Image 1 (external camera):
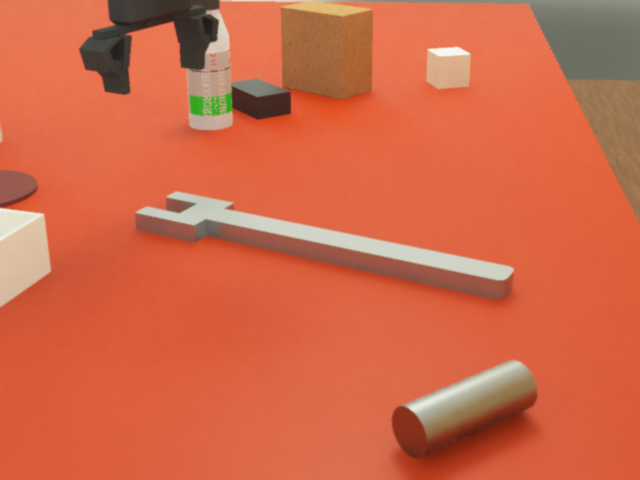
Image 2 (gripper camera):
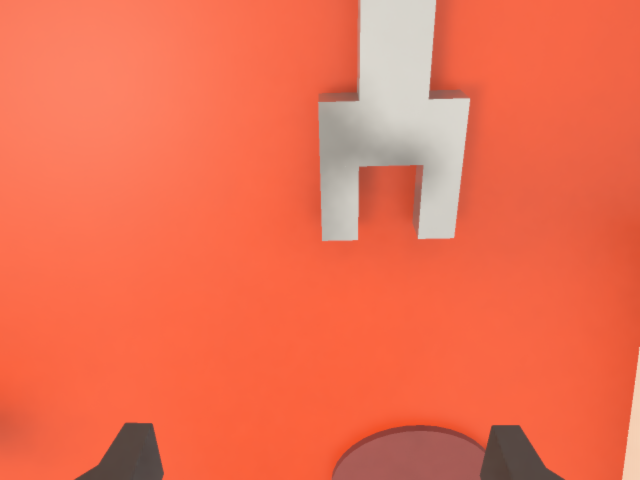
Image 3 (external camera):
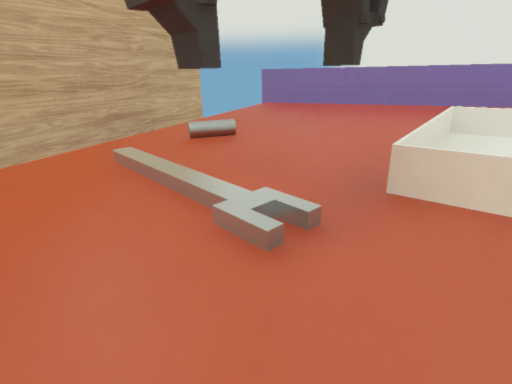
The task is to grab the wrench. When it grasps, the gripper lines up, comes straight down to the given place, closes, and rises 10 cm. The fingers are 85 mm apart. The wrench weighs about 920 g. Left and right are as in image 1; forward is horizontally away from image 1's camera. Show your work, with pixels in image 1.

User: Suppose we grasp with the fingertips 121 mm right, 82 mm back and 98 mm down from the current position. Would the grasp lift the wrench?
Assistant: Open fingertips: [279, 253] and [338, 215]
Their height above the table: 8 mm
Way in: clear.
The fingers overlap it by 7 mm from their tips.
Width at the pads: 24 mm
Once gripped, the pads press on it head-on.
Weight: about 920 g
Center of mass: [301, 240], 1 mm horizontally from the middle of where it's gripped
The pads can hold that.
Answer: Yes
